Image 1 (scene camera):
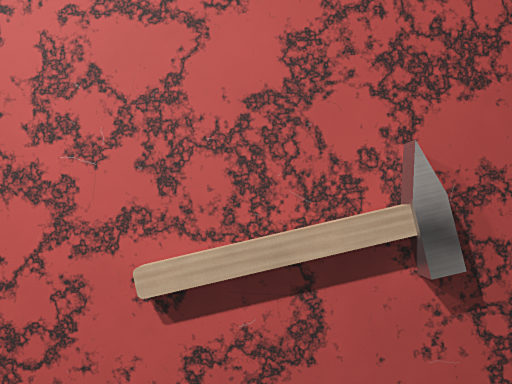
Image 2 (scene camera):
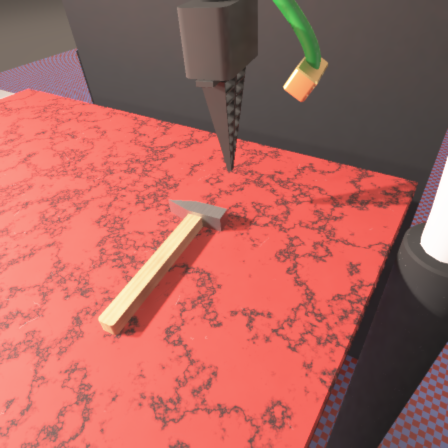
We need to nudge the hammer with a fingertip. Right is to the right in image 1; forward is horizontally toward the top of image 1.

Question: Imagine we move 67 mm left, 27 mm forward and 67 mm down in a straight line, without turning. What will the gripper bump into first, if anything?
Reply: The hammer
